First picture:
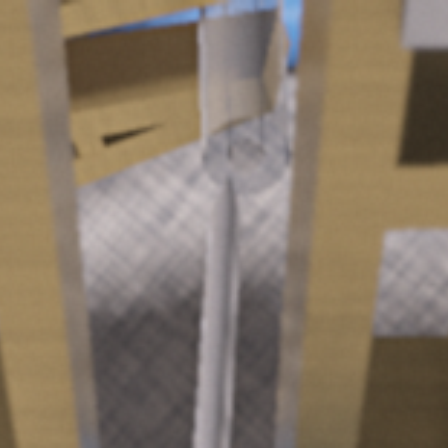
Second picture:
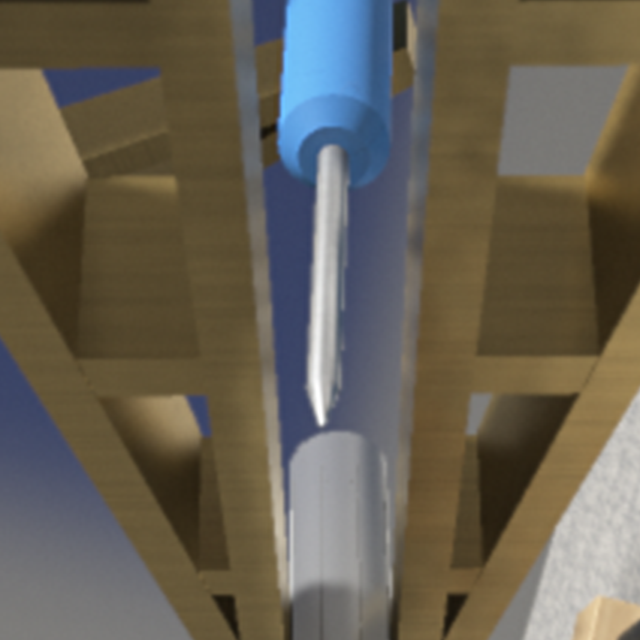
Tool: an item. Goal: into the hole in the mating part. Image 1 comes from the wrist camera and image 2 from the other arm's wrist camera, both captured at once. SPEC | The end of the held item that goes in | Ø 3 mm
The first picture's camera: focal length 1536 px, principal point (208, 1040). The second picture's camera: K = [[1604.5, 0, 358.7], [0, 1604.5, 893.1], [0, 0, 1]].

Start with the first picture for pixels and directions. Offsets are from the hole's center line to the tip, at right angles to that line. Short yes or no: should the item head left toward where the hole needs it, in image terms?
No
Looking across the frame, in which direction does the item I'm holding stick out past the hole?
To the left.
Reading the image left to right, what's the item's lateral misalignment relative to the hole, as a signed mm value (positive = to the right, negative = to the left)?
-1.8 mm
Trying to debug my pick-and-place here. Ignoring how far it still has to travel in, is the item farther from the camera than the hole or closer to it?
Closer
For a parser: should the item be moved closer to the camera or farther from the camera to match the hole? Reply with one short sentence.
It should be moved farther from the camera.
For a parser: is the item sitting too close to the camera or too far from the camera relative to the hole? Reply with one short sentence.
It is too close to the camera.
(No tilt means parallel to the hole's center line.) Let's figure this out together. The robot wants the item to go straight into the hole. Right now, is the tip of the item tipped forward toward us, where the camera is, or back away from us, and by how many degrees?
Forward toward us, 4 degrees.
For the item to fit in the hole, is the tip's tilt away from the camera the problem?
No
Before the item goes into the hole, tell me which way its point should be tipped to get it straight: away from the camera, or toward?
Away
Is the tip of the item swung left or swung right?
It's swung right.
